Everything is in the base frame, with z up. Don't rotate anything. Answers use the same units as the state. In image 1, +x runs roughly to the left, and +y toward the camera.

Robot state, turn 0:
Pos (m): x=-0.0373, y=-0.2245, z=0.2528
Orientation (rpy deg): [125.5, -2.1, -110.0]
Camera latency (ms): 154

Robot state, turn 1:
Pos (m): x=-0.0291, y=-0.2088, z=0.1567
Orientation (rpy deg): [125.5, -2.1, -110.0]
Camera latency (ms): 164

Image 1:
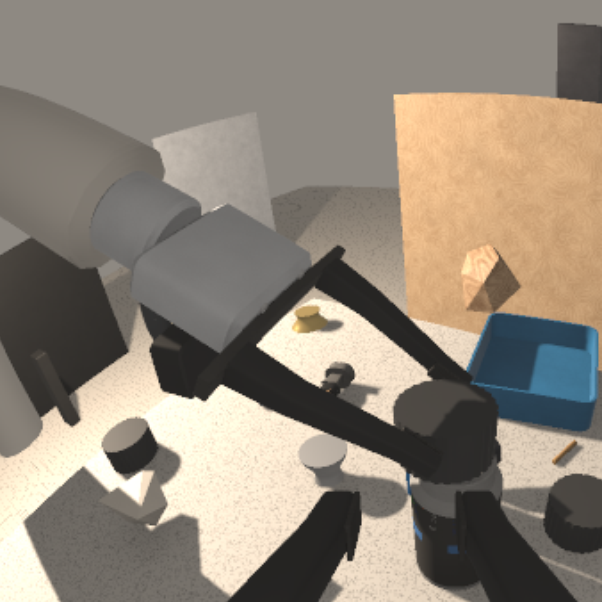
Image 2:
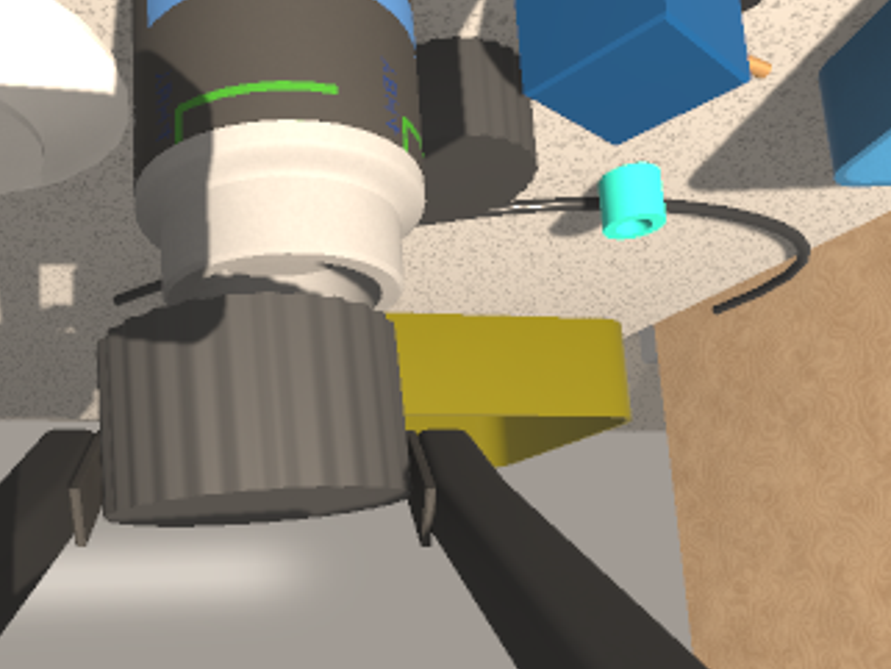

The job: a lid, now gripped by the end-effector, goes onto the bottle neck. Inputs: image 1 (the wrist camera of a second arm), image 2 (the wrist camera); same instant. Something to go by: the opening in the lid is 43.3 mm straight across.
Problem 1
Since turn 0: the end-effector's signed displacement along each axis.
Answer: x=0.0082, y=0.0157, z=-0.0961

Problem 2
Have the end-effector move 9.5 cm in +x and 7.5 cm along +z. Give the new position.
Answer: x=0.0659, y=-0.2088, z=0.2317
